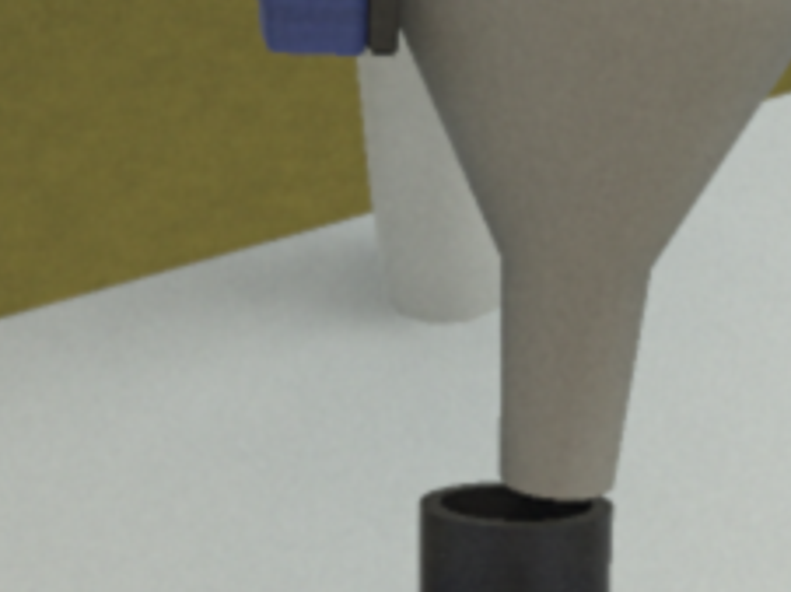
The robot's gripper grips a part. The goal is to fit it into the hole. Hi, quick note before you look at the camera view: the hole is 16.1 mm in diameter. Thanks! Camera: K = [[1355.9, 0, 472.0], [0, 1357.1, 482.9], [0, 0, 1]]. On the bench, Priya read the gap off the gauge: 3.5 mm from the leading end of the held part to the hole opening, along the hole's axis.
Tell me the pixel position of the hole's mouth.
[516, 502]
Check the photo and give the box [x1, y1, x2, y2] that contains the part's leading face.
[499, 461, 614, 498]
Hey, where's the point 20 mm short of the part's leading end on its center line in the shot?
[574, 283]
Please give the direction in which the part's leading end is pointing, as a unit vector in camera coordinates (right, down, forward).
[-0.06, 0.94, 0.33]
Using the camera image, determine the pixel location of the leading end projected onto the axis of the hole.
[517, 470]
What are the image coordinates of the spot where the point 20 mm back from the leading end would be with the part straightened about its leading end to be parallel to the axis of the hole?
[563, 280]
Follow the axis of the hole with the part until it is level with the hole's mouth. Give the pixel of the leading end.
[555, 512]
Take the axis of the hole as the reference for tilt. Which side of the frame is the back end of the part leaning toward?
Right
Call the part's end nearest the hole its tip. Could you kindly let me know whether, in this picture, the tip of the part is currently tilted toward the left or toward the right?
The tip is tilted toward the left.
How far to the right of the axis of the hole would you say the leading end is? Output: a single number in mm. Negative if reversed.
4.1
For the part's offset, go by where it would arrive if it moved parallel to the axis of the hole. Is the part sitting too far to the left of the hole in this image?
No
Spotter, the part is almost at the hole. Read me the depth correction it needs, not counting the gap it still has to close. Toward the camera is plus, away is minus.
-4.0 mm
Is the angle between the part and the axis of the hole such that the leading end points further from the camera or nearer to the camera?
Further
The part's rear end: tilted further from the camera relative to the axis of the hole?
No
